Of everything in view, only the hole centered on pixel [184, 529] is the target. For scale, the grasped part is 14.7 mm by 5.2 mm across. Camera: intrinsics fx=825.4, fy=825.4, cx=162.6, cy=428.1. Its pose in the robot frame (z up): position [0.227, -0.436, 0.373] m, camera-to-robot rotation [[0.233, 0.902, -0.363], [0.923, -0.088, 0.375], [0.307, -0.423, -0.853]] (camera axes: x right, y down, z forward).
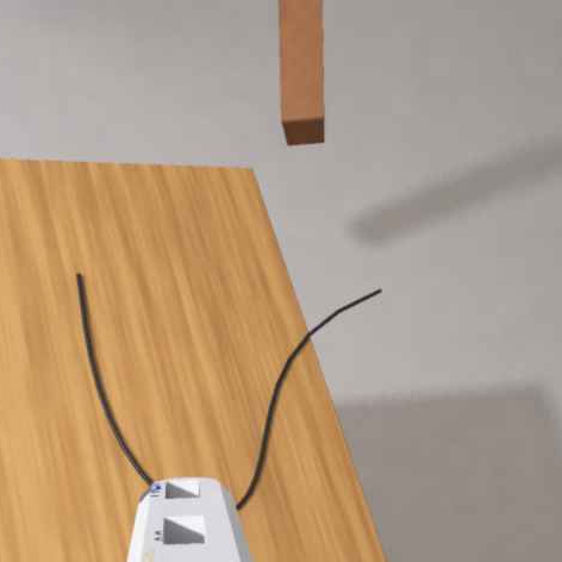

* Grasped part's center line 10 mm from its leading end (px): (302, 53)
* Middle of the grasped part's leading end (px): (304, 133)
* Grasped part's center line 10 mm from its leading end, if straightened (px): (302, 53)
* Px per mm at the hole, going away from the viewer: 1.9
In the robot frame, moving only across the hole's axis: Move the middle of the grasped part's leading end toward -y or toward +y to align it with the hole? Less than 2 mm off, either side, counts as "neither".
-y
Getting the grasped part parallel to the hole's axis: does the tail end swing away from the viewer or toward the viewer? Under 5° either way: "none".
none
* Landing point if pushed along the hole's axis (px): (311, 526)
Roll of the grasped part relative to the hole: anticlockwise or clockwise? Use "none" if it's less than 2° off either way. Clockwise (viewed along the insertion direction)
Clockwise
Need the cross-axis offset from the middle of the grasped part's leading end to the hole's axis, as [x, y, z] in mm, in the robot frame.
[-4.1, -15.8, -6.8]
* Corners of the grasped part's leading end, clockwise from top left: (280, 122), (324, 118), (324, 143), (286, 146)
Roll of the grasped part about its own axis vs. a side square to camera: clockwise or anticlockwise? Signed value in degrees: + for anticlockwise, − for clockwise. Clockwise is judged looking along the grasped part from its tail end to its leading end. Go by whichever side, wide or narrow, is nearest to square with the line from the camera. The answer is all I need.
-1
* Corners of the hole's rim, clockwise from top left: (163, 517), (203, 515), (207, 543), (162, 544)
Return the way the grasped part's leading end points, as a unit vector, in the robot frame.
[0.86, 0.00, -0.52]
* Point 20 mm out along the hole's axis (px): (178, 387)
